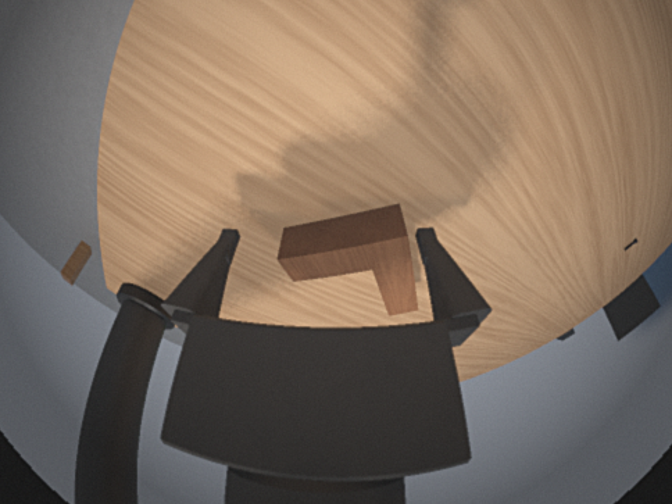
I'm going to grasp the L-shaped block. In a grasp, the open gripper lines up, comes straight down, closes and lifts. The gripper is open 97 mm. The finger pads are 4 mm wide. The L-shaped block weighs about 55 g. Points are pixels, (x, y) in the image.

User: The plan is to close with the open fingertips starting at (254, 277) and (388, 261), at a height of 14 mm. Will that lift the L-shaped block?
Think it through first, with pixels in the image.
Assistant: Way in: a finger hits the L-shaped block at (405, 276).
Answer: No.
